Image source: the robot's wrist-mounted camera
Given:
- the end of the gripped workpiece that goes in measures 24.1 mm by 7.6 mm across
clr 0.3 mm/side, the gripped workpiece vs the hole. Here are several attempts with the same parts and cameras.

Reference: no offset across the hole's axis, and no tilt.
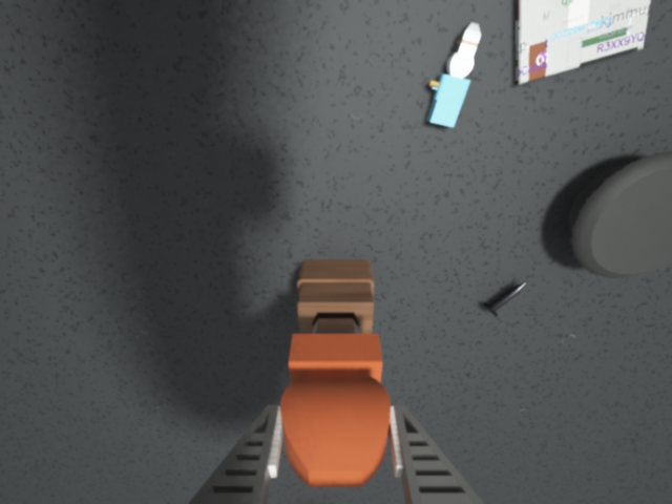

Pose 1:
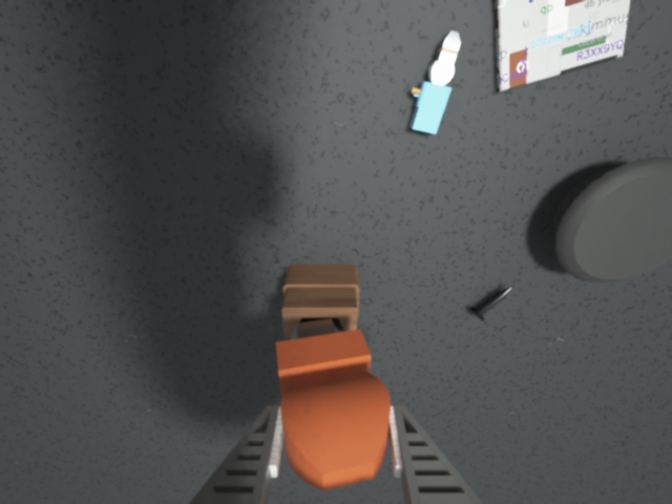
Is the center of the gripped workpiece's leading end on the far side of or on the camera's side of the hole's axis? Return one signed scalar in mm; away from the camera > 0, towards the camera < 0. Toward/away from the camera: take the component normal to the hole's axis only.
-1.8
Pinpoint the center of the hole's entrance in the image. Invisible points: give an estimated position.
(320, 324)
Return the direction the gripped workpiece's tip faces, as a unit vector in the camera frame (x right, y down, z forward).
[-0.21, -0.45, 0.87]

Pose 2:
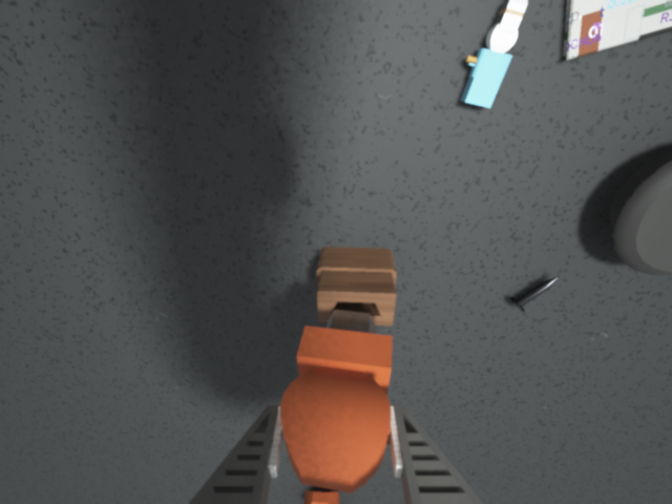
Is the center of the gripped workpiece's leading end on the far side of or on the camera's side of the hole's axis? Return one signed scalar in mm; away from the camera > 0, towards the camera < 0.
1.7
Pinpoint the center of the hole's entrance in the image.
(355, 309)
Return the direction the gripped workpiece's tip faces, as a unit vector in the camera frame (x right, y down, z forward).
[0.16, -0.58, 0.80]

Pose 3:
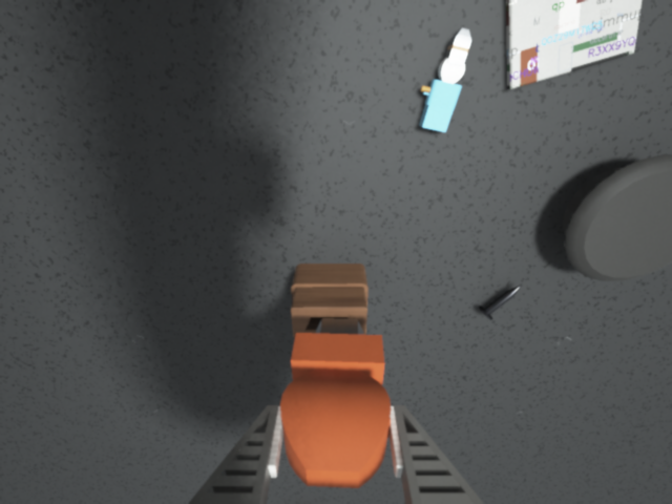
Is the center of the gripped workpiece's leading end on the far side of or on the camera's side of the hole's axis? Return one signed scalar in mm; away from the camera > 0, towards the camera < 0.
-2.4
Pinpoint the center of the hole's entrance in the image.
(329, 324)
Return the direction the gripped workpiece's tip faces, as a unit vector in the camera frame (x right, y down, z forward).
[0.04, -0.48, 0.88]

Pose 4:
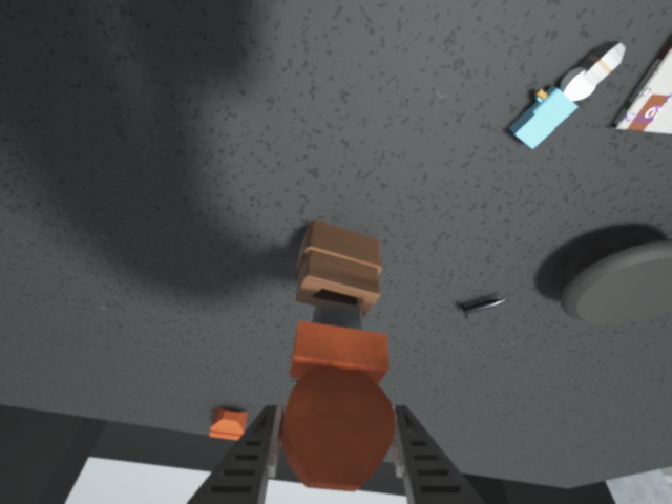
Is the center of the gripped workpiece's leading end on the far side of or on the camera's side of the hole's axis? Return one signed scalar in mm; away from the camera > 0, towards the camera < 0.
-1.6
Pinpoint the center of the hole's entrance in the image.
(337, 298)
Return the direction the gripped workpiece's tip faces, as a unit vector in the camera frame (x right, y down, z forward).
[0.04, -0.69, 0.72]

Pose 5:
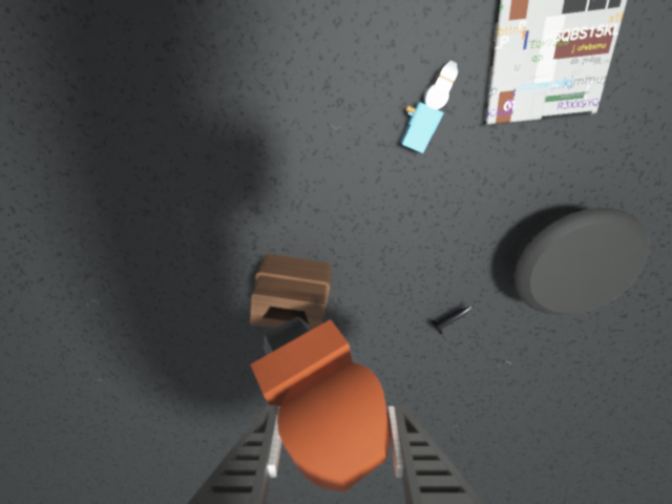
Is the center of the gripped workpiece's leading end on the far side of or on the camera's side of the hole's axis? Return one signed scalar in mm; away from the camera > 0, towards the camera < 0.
-3.9
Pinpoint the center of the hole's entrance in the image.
(286, 315)
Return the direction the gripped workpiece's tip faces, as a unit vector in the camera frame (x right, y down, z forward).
[-0.49, -0.45, 0.74]

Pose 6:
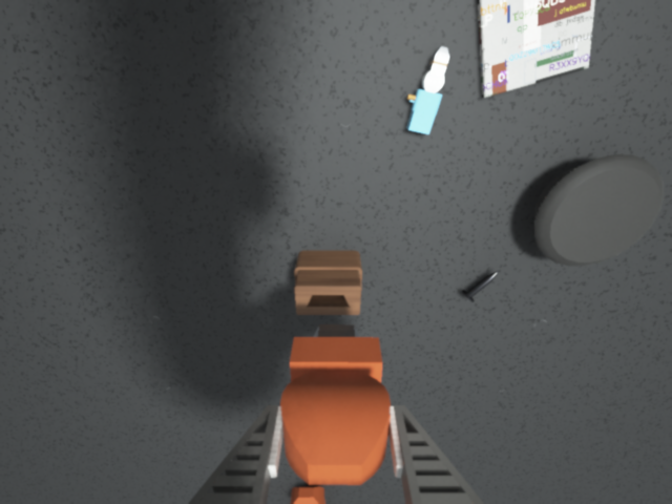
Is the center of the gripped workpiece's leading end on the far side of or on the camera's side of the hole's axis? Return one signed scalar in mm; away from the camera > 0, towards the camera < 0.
-2.4
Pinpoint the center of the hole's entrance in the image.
(327, 301)
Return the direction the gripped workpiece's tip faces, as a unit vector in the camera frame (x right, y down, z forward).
[0.01, -0.40, 0.92]

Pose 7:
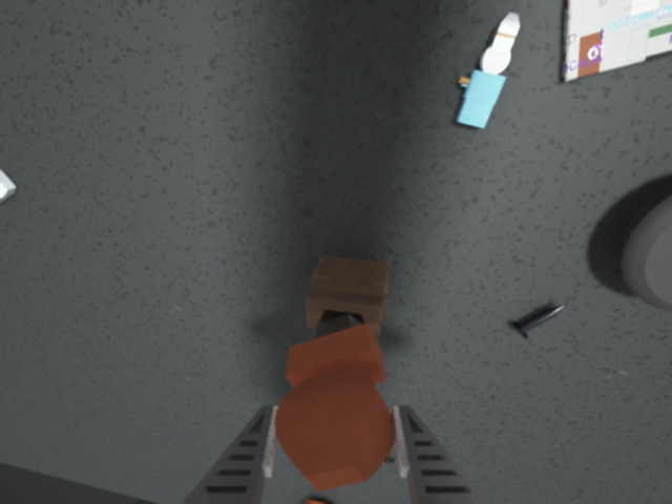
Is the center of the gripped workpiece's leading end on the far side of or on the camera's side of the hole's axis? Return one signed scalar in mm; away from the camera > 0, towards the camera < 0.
1.6
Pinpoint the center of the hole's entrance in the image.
(342, 318)
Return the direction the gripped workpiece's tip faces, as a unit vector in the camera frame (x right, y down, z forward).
[0.00, -0.48, 0.88]
